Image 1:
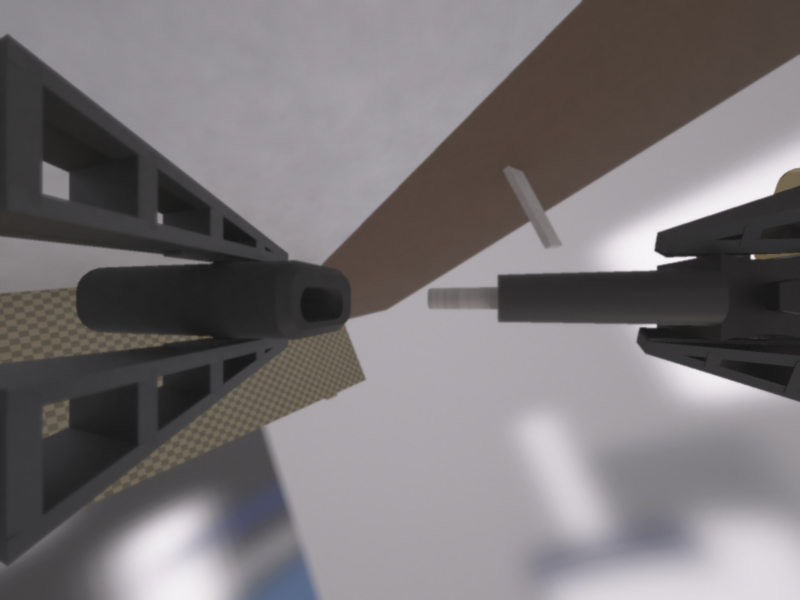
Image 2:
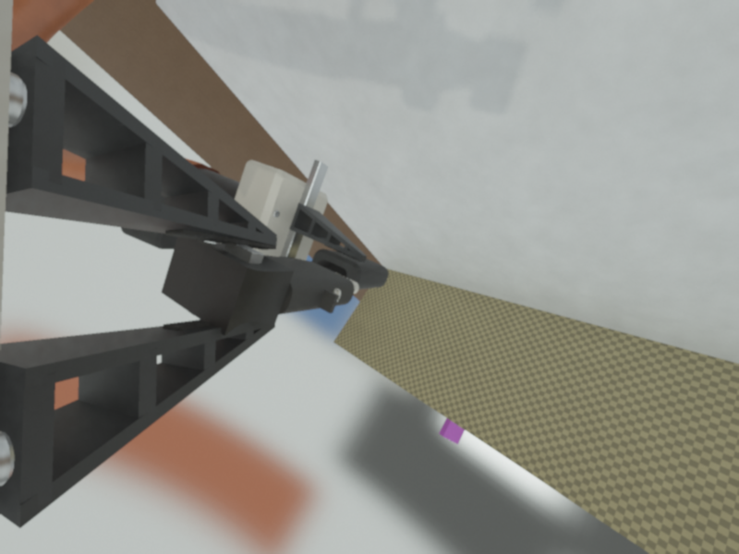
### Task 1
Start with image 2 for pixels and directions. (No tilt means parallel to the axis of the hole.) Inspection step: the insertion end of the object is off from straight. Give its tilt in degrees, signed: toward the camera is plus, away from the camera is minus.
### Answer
2°
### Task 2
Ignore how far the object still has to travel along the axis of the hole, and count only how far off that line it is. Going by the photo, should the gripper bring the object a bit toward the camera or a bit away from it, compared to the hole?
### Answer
A bit away from the camera, 19.5 mm.
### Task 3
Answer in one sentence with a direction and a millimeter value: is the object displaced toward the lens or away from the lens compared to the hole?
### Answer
It is displaced 19.5 mm toward the lens.
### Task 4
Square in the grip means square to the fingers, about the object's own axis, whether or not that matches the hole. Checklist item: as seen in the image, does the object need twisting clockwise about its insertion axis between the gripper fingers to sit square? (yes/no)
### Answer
No
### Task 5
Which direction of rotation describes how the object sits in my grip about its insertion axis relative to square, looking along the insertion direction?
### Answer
Clockwise
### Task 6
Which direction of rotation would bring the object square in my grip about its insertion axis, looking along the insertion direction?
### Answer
Counterclockwise
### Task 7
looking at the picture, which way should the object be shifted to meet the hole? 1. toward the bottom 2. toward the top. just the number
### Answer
2
